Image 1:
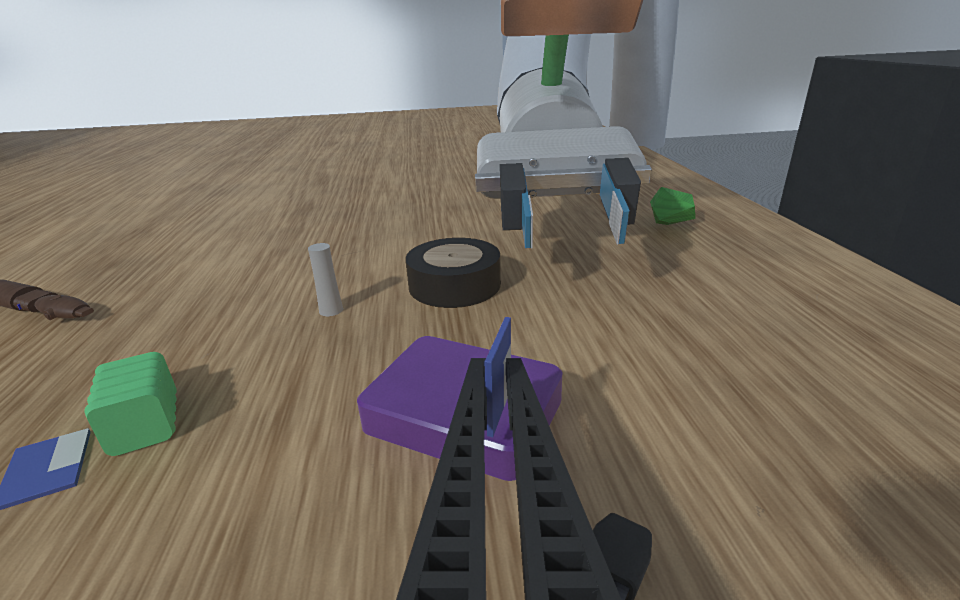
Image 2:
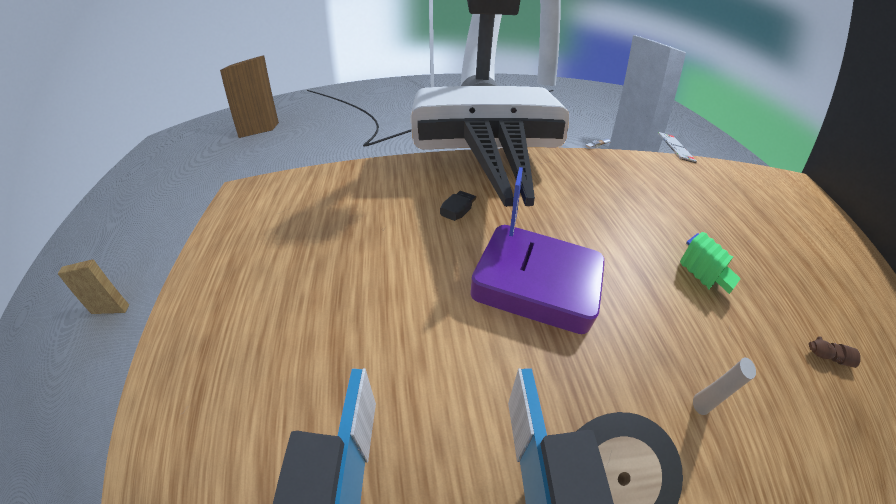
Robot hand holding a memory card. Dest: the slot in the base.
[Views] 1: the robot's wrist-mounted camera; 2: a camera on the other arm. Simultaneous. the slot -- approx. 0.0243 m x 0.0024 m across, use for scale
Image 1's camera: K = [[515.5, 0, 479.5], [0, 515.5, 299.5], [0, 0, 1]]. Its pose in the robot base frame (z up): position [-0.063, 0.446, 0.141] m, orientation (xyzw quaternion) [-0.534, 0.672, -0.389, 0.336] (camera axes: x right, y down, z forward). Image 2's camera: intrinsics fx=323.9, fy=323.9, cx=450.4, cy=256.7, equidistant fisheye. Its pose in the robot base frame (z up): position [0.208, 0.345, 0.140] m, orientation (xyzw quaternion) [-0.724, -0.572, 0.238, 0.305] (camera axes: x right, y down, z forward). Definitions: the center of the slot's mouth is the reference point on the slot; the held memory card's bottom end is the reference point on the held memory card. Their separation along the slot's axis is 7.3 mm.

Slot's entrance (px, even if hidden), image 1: [482, 394]
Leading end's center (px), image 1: [499, 411]
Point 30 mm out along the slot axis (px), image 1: [479, 328]
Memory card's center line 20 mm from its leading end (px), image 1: [499, 367]
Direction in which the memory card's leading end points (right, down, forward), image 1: [0.03, 0.84, 0.54]
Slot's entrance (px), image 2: [527, 255]
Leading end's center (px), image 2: [513, 224]
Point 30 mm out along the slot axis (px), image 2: [537, 213]
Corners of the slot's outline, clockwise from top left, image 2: [530, 242], [534, 243], [524, 270], [520, 269]
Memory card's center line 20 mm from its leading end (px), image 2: [517, 195]
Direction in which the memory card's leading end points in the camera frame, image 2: [0.00, 0.77, 0.64]
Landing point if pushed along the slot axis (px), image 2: [511, 234]
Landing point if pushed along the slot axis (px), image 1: [499, 427]

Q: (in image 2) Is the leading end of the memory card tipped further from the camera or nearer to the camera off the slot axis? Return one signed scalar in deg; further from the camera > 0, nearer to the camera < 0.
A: -4.4

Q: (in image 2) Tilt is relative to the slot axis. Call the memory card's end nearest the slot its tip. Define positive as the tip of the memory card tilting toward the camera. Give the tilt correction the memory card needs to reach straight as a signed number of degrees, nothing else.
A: -4.4

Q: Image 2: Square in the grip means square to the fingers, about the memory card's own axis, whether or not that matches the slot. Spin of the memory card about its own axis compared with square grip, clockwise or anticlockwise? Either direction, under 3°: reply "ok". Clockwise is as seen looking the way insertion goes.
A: Clockwise

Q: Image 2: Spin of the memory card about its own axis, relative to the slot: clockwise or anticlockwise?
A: Anticlockwise

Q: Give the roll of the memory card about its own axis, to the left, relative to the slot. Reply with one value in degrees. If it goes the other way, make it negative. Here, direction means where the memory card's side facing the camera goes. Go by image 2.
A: -7.9

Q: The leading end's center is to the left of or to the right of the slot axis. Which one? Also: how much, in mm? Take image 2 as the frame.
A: 12 mm left

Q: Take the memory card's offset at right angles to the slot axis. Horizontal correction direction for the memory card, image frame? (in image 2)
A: right

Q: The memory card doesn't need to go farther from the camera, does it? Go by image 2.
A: No, it doesn't.

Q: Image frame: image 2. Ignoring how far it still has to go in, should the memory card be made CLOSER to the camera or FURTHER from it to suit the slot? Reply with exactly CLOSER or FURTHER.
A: CLOSER
